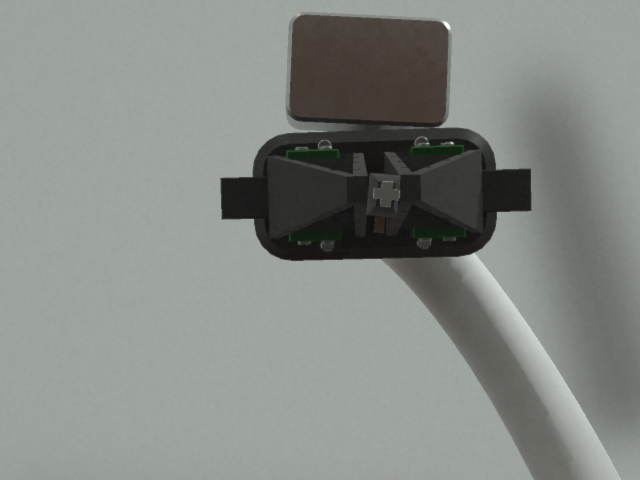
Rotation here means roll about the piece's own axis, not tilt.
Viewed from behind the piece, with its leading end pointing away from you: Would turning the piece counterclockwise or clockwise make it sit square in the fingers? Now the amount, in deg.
Clockwise, 6.8°
